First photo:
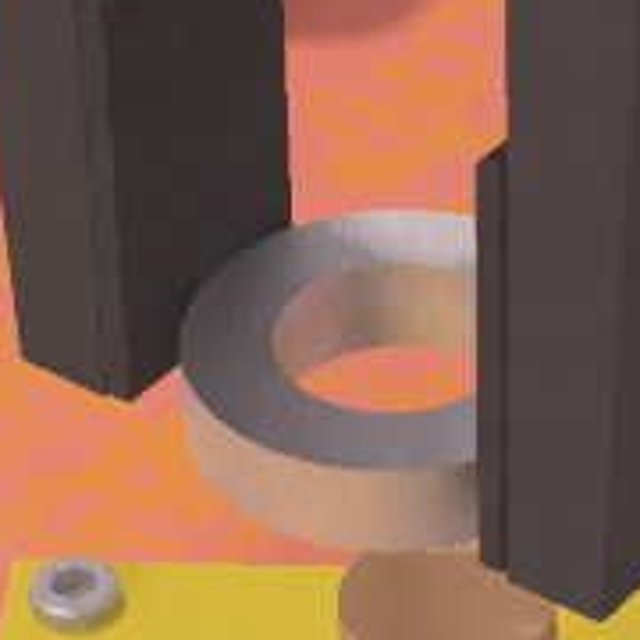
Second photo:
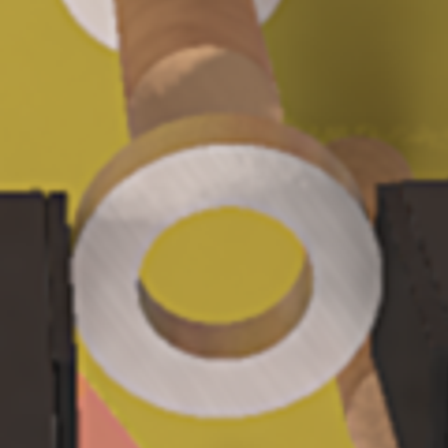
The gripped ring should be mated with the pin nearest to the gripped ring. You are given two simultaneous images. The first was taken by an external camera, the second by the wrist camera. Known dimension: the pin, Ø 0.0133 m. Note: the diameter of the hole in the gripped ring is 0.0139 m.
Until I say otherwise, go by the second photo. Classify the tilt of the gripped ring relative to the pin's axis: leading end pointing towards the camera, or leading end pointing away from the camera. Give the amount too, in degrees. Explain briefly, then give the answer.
If it were straight, the gripped ring would be seen about 29° from end-on
It's seen about 29° from end-on
Its rear end leans 29 - 29 = 0°
Answer: 0°

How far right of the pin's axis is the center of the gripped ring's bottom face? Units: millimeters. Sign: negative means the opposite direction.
-0.7

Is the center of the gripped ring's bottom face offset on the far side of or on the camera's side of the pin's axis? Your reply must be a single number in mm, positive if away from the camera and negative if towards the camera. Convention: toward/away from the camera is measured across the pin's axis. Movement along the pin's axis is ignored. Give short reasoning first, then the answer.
The second photo: leading end at (219, 248), pin at (204, 117)
The first photo: leading end at (399, 419), pin at (447, 597)
Let g be the gap along the axis, d the offset away from the second photo's camera, and s the offset to the right in the second photo
s ≈ -0.7 mm
In the second photo it looks 10.6 mm out along the axis: 0.44 g + 0.9 d = 10.6
In the first photo it looks 10.2 mm out along the axis: 0.75 g - 0.58 d - 0.31 s = 10.2
Solving: g = 16.3 mm, d = 3.8 mm
Answer: 3.8
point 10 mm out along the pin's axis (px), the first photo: (442, 469)
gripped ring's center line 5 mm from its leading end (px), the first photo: (396, 350)
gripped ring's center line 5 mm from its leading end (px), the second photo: (224, 278)
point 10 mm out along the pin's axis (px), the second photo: (213, 170)
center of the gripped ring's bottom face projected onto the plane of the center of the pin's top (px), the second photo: (203, 158)
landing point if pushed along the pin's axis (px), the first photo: (408, 632)
